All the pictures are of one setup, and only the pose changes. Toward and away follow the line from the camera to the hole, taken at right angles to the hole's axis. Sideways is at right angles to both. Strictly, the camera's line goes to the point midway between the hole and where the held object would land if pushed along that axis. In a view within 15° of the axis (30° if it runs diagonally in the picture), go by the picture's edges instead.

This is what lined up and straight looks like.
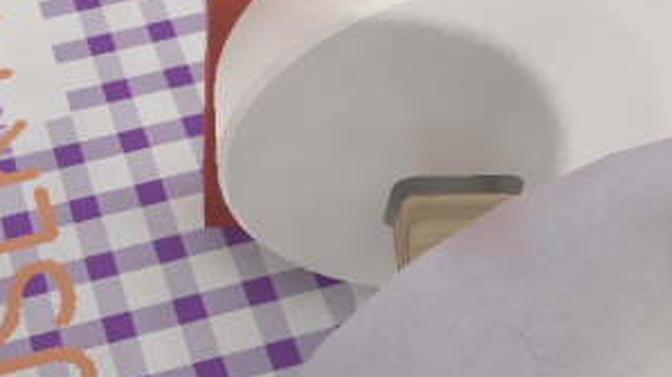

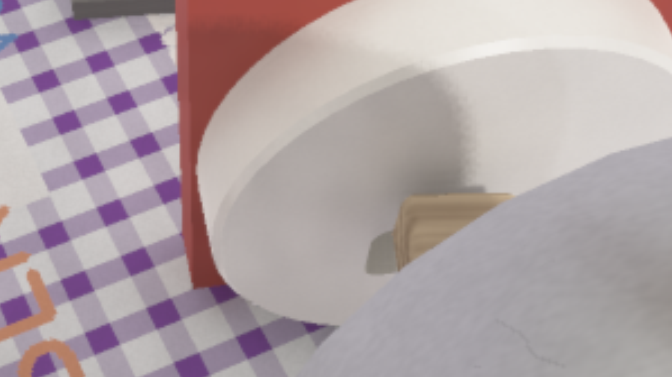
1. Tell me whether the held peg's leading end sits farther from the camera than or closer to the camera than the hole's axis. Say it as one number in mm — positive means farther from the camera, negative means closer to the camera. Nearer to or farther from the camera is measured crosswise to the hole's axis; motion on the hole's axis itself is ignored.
-14.2
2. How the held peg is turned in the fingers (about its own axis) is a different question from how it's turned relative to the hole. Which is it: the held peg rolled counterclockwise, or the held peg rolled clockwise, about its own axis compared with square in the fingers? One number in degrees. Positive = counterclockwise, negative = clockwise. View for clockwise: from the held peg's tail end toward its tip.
0.0
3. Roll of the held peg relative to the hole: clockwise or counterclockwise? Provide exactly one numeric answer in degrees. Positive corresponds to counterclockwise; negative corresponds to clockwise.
-0.8
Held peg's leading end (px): (453, 211)
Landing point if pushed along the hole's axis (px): (447, 193)

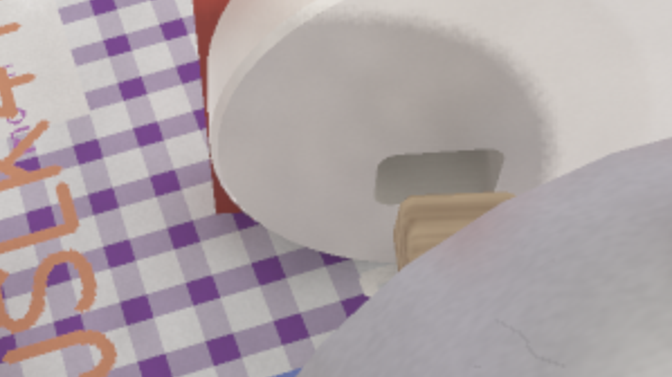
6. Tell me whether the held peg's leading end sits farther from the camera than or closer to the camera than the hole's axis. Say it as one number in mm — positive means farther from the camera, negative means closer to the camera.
-5.0
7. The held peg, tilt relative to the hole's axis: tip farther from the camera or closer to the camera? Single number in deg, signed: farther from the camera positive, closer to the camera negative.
0.1
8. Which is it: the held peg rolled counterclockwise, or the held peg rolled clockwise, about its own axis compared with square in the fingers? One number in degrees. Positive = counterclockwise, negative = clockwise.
2.0
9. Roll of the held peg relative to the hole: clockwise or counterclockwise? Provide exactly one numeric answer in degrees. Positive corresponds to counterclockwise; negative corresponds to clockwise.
-2.7
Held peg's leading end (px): (453, 211)
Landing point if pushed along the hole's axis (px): (443, 158)

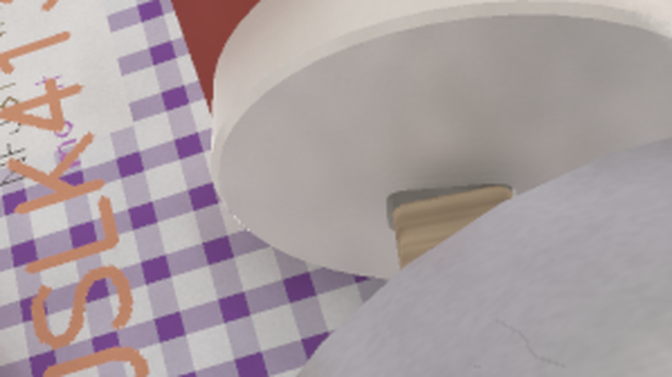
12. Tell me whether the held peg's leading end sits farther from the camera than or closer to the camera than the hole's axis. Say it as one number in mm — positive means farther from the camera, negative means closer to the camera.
-6.3
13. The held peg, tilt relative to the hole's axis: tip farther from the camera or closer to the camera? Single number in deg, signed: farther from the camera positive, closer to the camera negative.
3.6
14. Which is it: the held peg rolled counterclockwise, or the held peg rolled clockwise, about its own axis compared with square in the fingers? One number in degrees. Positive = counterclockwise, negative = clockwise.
19.1
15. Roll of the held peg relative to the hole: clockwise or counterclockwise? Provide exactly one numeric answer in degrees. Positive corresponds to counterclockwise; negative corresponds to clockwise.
6.9
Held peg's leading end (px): (453, 211)
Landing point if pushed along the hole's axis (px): (451, 188)

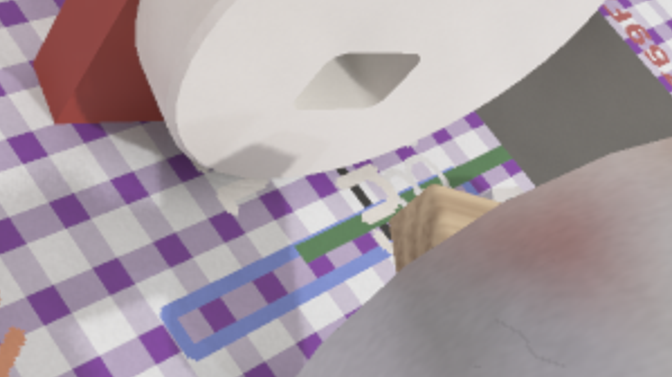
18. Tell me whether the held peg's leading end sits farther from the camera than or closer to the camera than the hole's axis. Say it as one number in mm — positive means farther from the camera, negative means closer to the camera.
4.0
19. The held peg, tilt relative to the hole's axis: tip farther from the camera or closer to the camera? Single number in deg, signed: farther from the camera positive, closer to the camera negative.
14.7
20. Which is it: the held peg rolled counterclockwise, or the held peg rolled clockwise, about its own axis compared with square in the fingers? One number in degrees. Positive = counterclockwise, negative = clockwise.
-25.8
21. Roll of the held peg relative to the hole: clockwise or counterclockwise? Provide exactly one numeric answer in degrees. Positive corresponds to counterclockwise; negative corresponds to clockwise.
0.8
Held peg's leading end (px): (453, 211)
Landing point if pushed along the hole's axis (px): (384, 80)

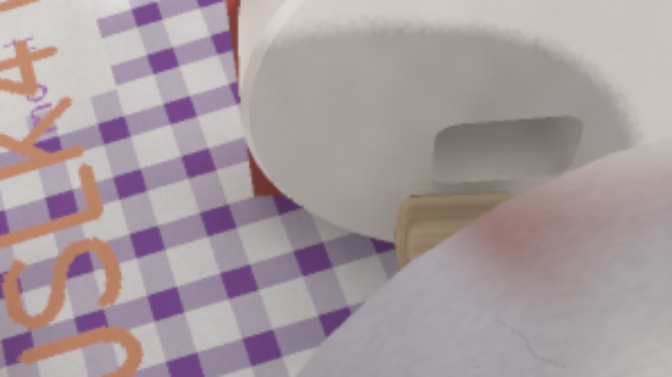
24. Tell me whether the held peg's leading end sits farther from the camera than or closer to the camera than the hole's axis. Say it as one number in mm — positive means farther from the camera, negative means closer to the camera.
12.7
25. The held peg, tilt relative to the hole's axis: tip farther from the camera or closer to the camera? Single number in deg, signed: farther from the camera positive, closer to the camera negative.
0.3
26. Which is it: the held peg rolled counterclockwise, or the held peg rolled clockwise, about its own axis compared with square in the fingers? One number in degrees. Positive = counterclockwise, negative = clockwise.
2.1
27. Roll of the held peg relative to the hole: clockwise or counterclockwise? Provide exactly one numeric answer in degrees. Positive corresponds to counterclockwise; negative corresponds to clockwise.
-5.5
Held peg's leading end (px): (453, 211)
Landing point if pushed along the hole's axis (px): (453, 209)

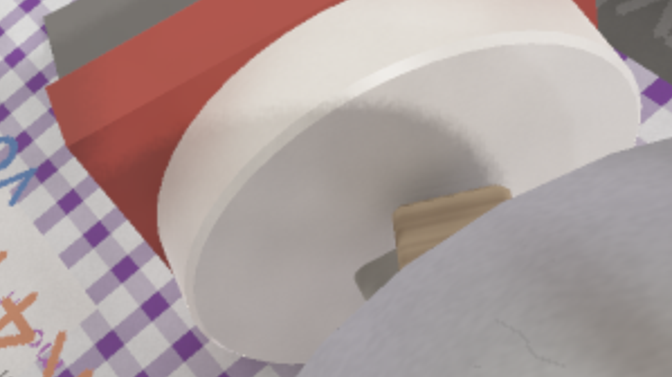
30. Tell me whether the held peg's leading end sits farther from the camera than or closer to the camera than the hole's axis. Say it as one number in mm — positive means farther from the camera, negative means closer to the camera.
-15.0
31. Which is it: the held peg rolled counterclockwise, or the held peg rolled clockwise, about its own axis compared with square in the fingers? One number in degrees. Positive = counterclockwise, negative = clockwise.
21.8
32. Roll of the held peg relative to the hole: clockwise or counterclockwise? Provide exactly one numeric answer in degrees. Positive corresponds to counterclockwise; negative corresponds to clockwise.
0.5
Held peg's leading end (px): (453, 211)
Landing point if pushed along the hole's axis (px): (441, 192)

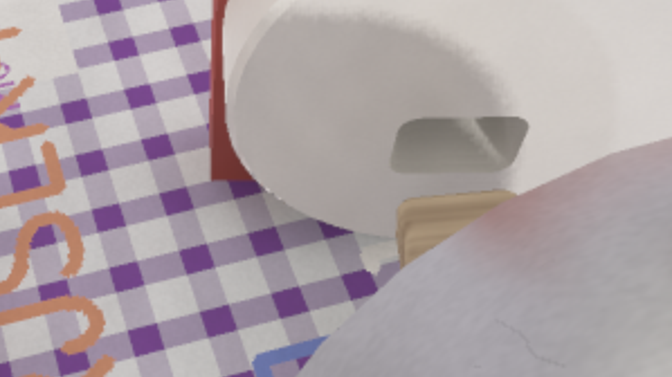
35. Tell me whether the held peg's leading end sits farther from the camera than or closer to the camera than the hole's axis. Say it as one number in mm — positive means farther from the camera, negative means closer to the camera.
2.5
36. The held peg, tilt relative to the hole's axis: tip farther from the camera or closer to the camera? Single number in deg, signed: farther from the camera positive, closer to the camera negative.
0.0
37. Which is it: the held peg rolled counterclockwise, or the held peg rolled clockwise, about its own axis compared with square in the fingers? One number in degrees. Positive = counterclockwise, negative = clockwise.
8.1
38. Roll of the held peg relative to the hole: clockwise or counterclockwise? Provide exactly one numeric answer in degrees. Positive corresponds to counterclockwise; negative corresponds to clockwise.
8.1
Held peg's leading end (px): (453, 211)
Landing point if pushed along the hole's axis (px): (444, 158)
